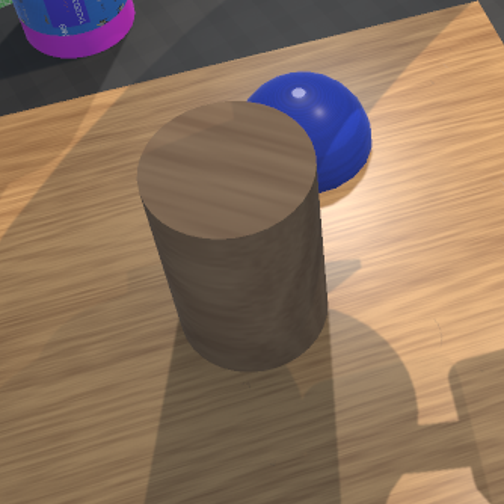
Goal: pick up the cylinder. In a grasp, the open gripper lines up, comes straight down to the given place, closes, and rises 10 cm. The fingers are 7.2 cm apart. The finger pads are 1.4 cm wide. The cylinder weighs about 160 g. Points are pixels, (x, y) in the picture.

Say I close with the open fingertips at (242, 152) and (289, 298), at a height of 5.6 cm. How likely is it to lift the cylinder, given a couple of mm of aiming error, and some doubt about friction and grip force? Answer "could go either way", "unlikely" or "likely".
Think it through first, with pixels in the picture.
Way in: clear.
The fingers overlap it by 3.5 cm from their tips.
Width at the pads: 6.1 cm
Once gripped, the pads press on it about 5° from head-on.
Weight: about 160 g
Center of mass: (241, 243), 1.0 cm horizontally from the middle of where it's gripped
The pads can hold that.
Answer: likely
